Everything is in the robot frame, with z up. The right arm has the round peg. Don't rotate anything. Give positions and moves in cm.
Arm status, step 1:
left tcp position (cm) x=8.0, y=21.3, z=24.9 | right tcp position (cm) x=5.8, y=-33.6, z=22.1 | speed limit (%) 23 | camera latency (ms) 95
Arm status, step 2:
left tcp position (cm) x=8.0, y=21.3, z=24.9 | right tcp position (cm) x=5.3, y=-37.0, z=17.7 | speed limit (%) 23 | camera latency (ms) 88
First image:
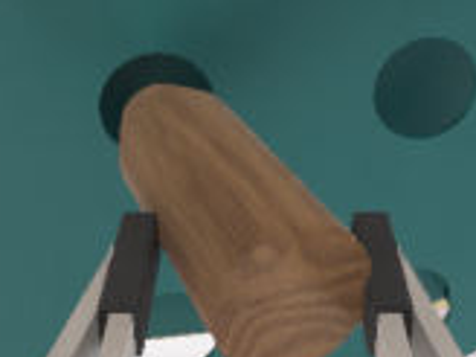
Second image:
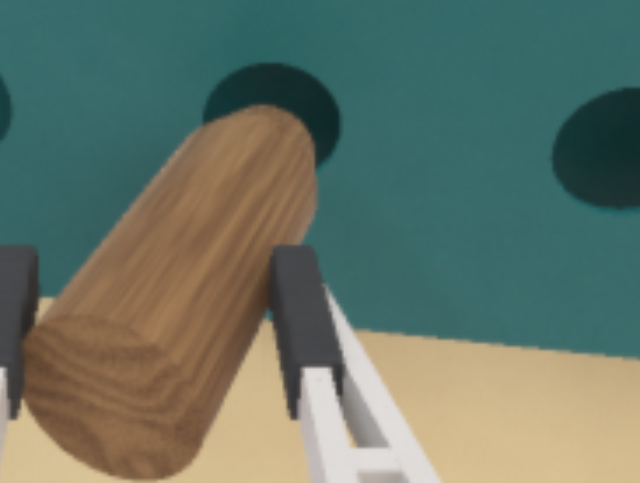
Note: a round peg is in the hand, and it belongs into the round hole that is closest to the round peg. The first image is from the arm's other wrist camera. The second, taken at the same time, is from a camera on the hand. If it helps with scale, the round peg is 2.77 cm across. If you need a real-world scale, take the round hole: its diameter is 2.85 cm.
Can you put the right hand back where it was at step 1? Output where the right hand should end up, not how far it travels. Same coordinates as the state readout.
x=5.8, y=-33.6, z=22.1
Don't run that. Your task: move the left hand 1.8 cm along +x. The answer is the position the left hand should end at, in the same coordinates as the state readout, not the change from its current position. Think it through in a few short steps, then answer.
Now at x=8.0, y=21.3, z=24.9
Move by x=1.8, y=0.0, z=0.0
x: 8.0 + 1.8 = 9.8
y: 21.3 + 0.0 = 21.3
z: 24.9 + 0.0 = 24.9
Final answer: x=9.8, y=21.3, z=24.9
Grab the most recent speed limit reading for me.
23%
